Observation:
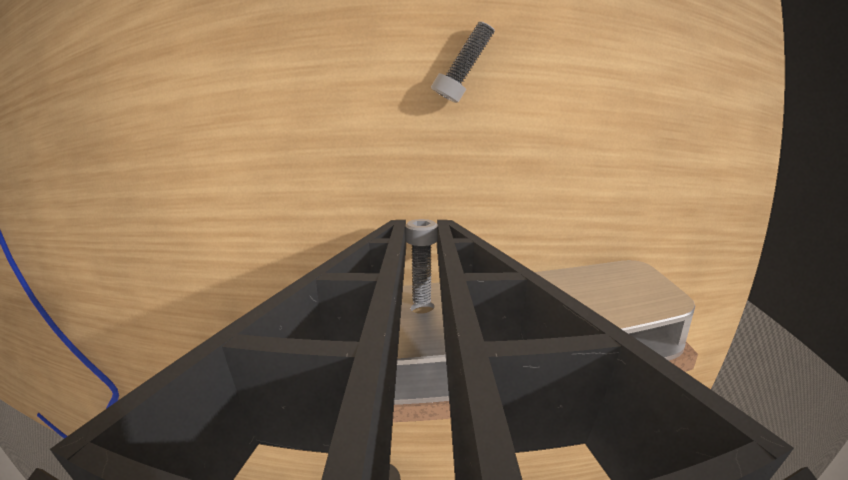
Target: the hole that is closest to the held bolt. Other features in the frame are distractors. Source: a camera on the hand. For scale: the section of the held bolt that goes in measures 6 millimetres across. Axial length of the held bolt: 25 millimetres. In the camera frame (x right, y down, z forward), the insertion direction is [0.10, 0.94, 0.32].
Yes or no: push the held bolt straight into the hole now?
No. Tilt the held bolt's back end 6° to the left, pivoting on its tip. Shift the held bolt 3.5 mm nearer to the camera. Then guide it straight in.
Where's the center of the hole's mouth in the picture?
(422, 307)
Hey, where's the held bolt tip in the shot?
(421, 300)
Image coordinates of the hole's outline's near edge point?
(423, 313)
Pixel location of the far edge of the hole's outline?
(421, 301)
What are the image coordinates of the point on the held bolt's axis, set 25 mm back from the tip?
(421, 223)
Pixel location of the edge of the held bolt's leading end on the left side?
(412, 300)
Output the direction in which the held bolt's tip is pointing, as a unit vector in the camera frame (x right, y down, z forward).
[0.00, 0.94, 0.33]
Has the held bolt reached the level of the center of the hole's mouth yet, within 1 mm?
Yes
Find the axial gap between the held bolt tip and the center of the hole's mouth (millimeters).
0.4 mm
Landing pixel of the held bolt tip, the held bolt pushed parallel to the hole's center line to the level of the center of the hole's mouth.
(421, 301)
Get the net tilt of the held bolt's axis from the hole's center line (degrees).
6°
